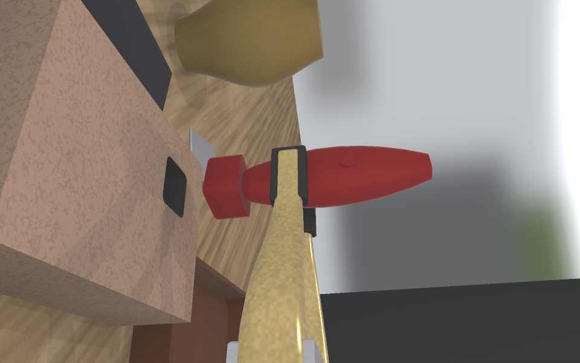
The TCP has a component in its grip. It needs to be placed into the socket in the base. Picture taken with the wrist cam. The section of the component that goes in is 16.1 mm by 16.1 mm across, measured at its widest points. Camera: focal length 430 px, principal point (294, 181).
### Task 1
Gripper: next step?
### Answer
Twist the component 15.8 deg counterclockwise, as seen from its tail end. Move the component 2 mm up in the image and 5 mm closer to the camera. Then slide it straight in.
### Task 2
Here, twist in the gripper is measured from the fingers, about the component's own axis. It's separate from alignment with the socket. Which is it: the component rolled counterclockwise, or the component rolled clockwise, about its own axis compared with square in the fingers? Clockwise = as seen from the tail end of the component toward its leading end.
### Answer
clockwise
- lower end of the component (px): (212, 188)
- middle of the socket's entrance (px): (175, 187)
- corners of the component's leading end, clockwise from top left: (208, 156), (221, 186), (216, 221), (201, 191)
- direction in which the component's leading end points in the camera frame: [-0.99, 0.10, 0.12]
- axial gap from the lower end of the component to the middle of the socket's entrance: 11 mm
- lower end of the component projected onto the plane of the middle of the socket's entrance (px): (181, 191)
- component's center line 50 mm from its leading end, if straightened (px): (363, 174)
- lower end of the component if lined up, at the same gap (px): (207, 184)
